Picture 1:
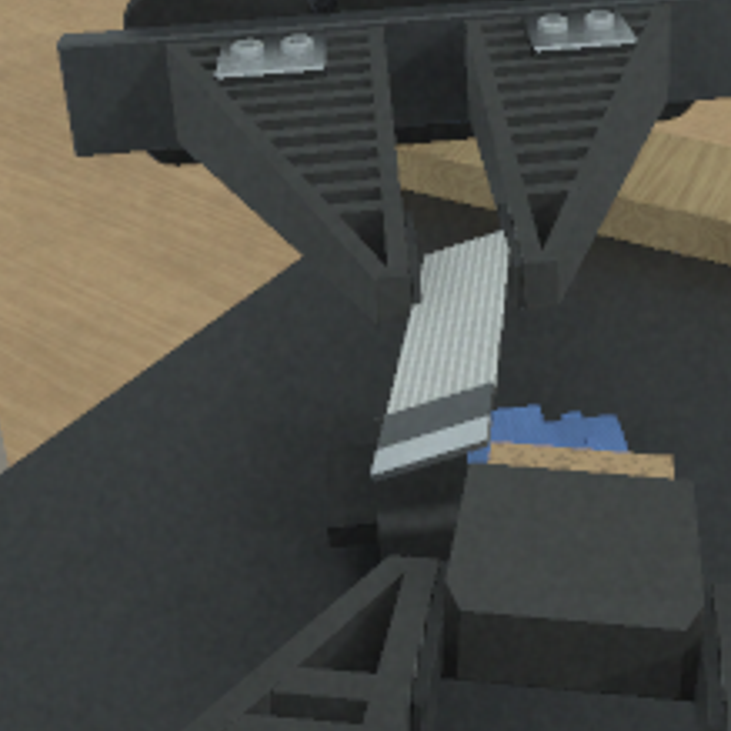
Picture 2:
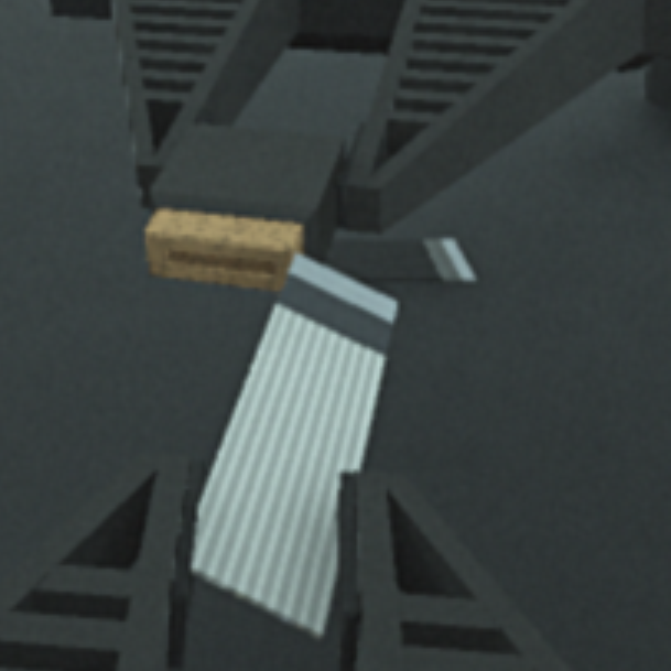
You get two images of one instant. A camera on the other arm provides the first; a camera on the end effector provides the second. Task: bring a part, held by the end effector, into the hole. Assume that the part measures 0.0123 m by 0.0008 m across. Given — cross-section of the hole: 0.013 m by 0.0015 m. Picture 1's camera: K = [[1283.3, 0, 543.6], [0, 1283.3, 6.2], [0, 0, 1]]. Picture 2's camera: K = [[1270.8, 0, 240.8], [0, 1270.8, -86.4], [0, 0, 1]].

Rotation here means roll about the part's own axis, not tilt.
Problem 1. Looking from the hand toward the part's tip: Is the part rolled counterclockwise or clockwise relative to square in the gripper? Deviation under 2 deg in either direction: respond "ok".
clockwise

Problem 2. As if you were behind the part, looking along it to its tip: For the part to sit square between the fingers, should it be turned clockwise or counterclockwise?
counterclockwise

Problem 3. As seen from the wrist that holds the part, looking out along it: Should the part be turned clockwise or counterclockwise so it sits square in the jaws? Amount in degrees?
19 deg counterclockwise

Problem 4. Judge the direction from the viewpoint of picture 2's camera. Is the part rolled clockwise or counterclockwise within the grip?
clockwise
